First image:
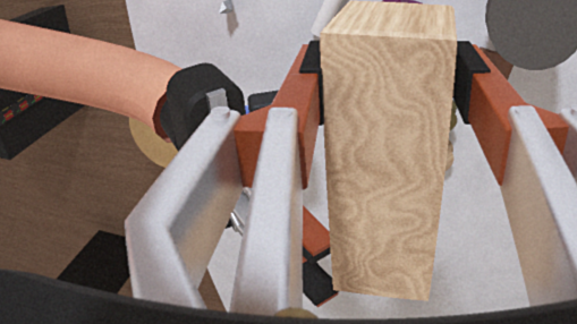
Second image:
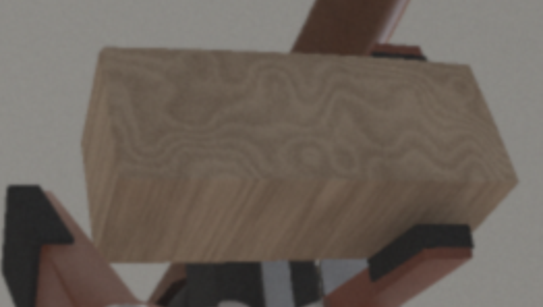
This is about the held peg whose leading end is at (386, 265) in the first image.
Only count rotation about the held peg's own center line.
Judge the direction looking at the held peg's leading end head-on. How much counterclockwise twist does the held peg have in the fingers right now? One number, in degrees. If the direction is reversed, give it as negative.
10
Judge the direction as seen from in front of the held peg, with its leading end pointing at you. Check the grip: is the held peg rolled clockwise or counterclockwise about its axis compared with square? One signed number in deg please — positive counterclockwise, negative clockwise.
10
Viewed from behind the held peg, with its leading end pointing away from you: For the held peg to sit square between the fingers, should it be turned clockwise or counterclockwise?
Counterclockwise
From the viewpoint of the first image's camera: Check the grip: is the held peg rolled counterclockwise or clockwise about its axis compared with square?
Clockwise
